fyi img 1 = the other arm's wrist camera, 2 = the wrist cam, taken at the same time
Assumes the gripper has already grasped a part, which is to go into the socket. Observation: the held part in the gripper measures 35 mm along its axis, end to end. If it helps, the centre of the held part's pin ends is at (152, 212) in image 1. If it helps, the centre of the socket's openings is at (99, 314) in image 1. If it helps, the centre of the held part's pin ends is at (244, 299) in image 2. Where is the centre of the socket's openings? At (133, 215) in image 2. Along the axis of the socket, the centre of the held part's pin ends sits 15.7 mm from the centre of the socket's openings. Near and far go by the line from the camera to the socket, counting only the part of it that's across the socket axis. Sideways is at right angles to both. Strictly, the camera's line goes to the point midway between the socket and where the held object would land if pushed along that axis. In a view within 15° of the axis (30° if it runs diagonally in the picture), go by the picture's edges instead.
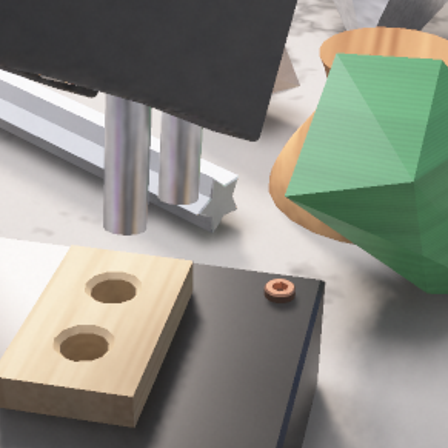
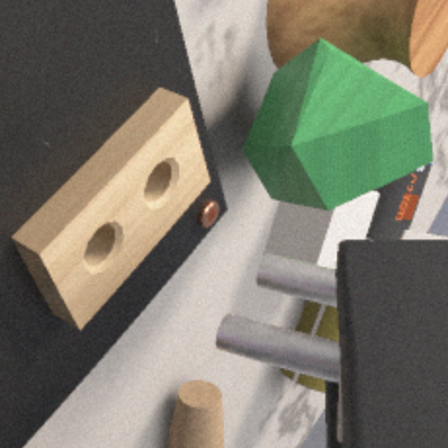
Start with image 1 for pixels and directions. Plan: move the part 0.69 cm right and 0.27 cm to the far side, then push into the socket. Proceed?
Not yet. That move goes the wrong way. Tilt the part's rear end 4 deg left and 10 deg to the near side, pivoting on its tip. Turn it 15 deg counterclockwise, as seen from its rear end. Move the part 0.69 cm left and 0.27 cm to the far side. Then push it straight in.
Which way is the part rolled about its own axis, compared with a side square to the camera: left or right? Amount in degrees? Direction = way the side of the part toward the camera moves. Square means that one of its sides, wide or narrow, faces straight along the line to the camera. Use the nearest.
29 deg left
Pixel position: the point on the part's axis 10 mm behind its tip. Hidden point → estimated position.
(156, 125)
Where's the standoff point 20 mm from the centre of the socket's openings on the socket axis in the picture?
(88, 168)
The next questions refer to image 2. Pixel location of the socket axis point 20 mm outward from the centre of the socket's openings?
(268, 278)
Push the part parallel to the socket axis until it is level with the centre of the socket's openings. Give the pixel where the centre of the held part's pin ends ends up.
(144, 251)
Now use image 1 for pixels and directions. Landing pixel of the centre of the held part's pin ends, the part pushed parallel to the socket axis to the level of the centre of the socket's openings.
(156, 324)
